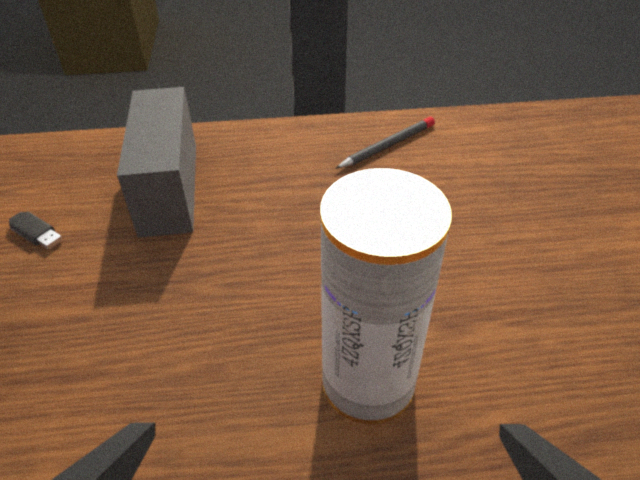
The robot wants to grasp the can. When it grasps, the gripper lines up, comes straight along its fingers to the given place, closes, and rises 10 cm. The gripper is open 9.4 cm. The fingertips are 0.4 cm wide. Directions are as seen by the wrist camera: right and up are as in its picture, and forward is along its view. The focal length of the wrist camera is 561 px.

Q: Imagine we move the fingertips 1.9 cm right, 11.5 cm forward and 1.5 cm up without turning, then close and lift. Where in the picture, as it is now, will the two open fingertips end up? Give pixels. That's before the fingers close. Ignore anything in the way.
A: (265, 316) and (461, 317)

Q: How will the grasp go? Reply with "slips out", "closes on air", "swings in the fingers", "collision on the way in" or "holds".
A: holds

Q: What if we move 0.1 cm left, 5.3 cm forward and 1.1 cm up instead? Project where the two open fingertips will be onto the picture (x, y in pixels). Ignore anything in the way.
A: (195, 349) and (450, 350)

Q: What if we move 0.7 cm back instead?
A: (147, 437) and (507, 439)
